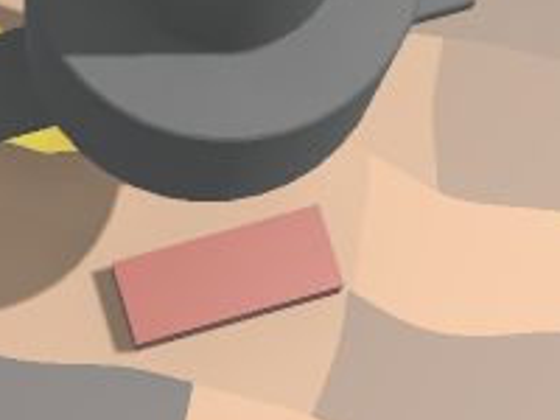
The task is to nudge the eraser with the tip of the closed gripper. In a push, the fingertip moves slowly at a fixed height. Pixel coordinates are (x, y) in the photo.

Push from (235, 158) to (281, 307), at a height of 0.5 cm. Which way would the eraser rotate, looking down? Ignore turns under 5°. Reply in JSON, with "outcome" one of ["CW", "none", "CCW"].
{"outcome": "CW"}
